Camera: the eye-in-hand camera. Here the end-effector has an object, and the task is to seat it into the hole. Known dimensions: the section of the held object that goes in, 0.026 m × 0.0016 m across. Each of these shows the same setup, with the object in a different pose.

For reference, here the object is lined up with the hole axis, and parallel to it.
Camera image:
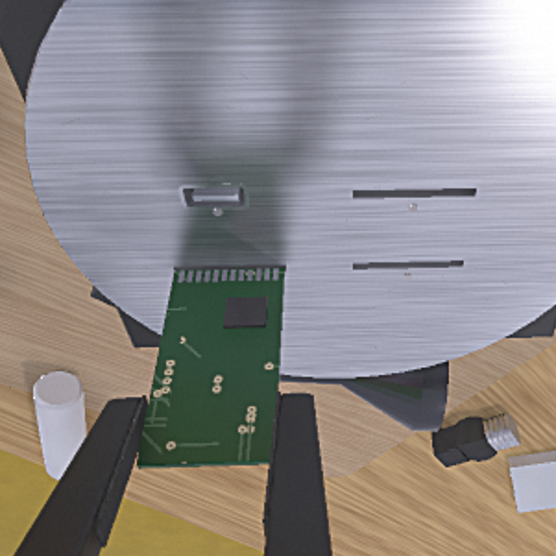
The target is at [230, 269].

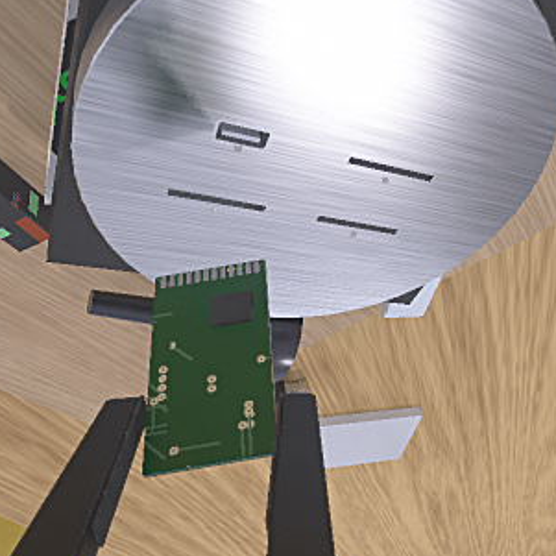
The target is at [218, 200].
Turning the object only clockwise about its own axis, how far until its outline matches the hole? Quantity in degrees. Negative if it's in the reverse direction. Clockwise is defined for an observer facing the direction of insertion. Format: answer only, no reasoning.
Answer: 30
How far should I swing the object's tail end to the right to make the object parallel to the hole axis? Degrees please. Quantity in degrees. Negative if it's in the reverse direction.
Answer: 5
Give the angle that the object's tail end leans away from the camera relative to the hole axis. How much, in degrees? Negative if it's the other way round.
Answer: -2
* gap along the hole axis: 28.4 mm

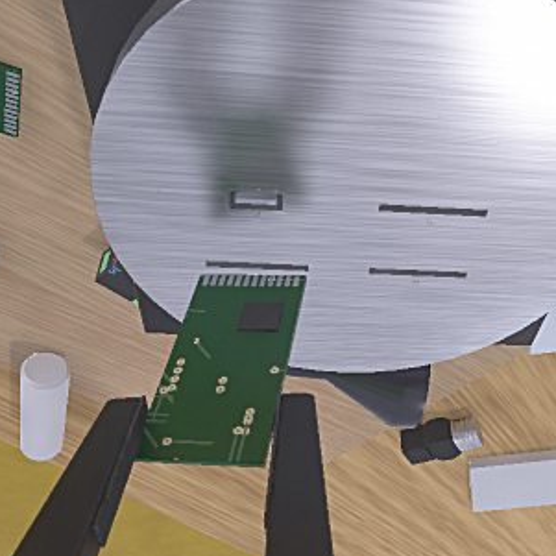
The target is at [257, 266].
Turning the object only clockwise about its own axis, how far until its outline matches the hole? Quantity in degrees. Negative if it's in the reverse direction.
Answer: 11
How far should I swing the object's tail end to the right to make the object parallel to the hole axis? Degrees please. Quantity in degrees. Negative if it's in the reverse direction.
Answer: 8
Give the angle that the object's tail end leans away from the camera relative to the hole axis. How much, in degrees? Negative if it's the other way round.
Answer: -1
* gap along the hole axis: 11.7 mm

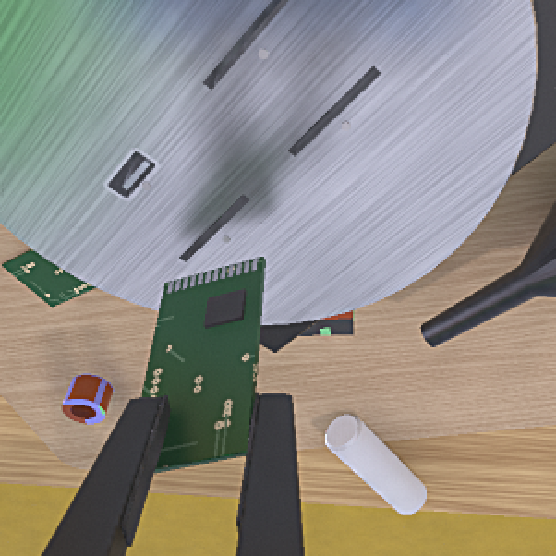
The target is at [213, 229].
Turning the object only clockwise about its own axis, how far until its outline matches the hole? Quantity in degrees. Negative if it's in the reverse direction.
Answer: -27
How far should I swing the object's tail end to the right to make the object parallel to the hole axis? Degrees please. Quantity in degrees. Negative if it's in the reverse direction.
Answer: -3
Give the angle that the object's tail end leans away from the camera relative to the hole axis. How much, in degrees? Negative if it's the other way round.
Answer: 4
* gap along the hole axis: 9.0 mm

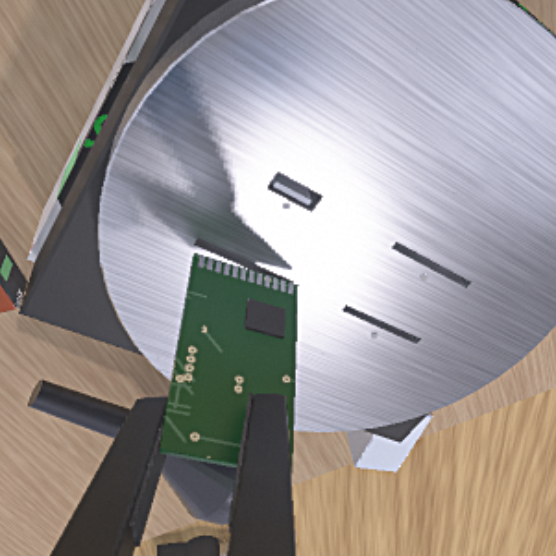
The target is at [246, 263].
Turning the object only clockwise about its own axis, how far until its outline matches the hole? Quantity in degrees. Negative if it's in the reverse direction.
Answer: 10
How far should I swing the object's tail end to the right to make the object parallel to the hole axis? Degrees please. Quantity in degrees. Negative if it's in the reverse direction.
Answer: 9
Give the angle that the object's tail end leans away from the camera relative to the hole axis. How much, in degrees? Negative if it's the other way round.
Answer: 12
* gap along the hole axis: 3.0 mm

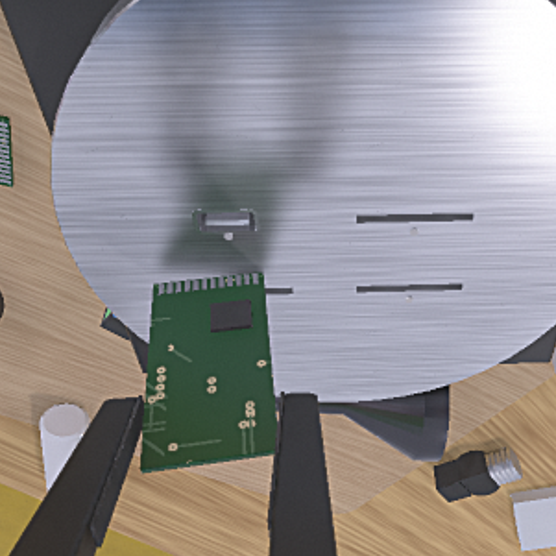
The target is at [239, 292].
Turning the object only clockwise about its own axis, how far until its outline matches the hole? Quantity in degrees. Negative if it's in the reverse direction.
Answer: 0
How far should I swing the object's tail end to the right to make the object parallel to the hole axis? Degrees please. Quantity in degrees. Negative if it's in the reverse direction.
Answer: -7
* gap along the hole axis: 1.8 mm

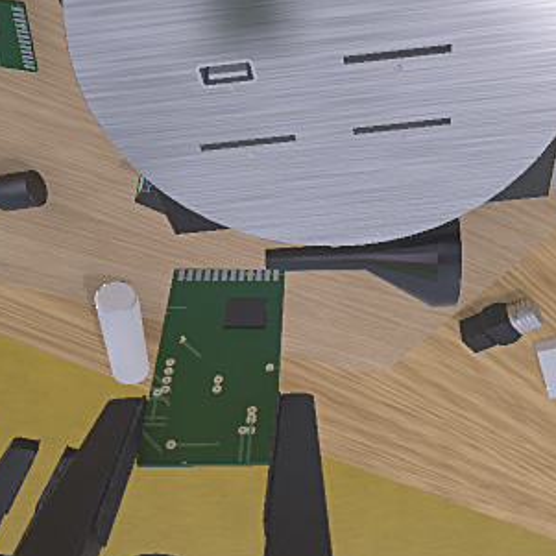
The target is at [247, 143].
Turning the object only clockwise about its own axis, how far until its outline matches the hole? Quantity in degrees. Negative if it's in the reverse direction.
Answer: -8
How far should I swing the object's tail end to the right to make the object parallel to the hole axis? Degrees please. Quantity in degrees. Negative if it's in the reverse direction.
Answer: 2
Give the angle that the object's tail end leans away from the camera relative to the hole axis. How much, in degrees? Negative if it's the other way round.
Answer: -5
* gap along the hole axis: 44.6 mm

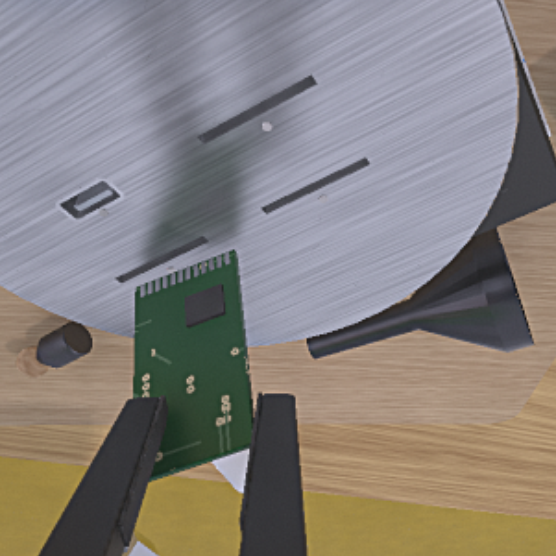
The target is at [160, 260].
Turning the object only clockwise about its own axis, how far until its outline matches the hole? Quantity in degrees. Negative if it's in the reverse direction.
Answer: -9
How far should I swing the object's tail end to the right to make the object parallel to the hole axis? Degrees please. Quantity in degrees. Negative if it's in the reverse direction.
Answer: -6
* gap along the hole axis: 3.4 mm
